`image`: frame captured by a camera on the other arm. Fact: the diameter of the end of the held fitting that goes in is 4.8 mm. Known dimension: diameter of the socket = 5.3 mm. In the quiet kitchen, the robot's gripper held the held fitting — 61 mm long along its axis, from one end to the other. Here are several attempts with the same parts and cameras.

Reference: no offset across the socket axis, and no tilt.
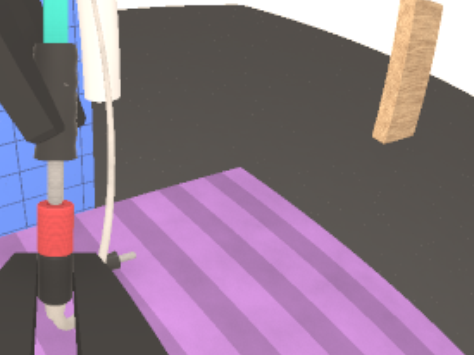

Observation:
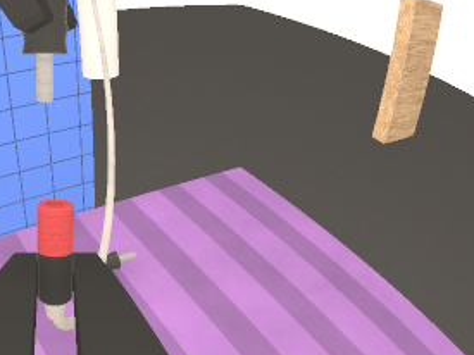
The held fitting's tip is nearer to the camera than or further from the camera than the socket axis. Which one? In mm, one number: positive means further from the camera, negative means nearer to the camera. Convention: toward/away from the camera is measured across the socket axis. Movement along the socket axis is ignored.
-0.3
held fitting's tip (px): (45, 102)
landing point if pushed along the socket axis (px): (45, 203)

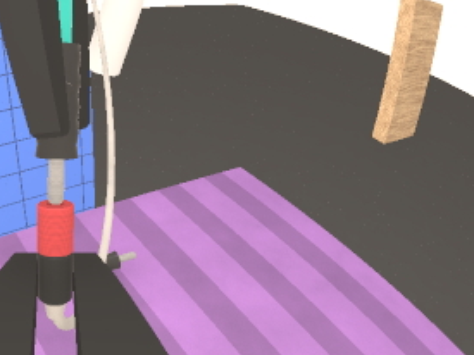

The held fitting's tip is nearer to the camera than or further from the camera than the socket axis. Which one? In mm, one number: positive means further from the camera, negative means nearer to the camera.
0.0
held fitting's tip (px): (55, 202)
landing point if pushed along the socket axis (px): (55, 203)

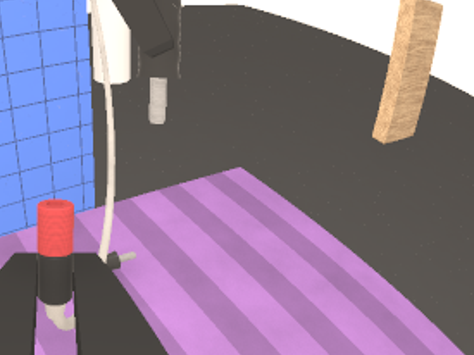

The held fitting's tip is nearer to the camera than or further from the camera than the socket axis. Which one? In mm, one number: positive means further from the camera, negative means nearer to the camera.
7.8
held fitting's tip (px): (157, 123)
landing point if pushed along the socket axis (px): (152, 200)

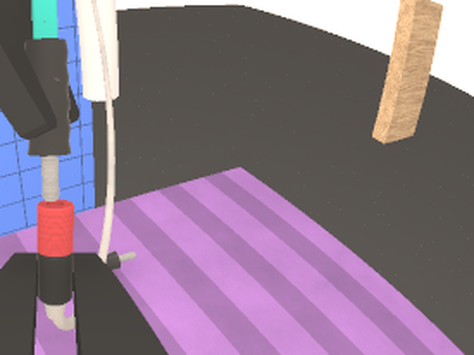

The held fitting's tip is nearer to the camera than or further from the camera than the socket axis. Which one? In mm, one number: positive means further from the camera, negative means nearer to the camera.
-0.9
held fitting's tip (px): (51, 200)
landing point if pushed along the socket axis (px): (51, 204)

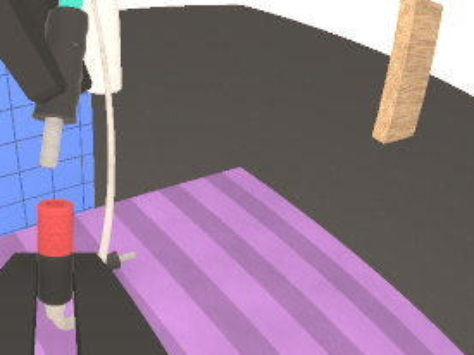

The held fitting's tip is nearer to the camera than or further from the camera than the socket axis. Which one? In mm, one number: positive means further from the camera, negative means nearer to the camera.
-6.4
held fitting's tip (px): (47, 167)
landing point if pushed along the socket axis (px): (47, 210)

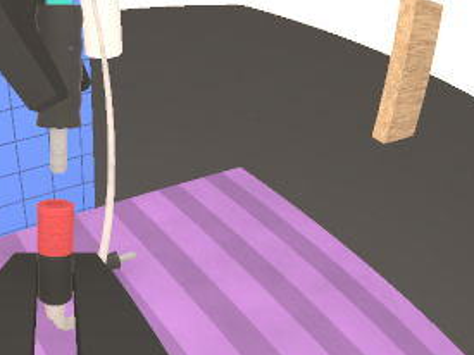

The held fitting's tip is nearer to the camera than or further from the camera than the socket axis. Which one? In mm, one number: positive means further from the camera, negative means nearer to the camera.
-2.9
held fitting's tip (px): (58, 171)
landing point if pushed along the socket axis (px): (58, 206)

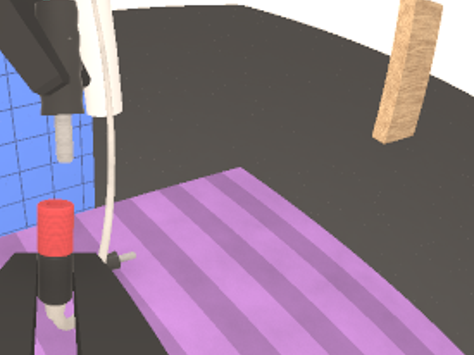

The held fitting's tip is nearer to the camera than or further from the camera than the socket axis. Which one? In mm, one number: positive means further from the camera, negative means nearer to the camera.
-0.9
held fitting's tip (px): (65, 162)
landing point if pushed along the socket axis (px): (65, 204)
